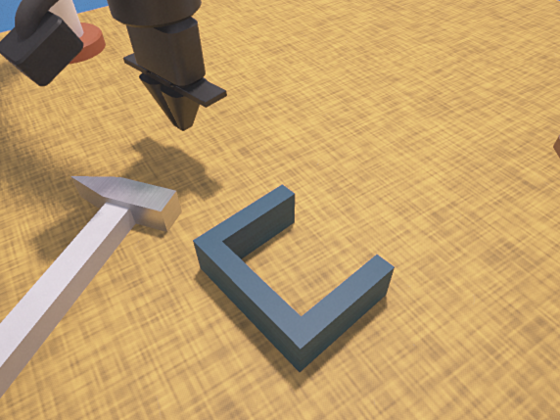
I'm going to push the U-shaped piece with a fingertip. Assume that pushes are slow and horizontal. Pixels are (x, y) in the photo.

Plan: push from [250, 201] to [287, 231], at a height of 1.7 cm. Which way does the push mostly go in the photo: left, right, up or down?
right

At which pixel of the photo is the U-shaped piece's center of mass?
[278, 276]

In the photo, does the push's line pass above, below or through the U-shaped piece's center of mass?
Above it

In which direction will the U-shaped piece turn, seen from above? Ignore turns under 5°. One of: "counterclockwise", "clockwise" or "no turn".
clockwise
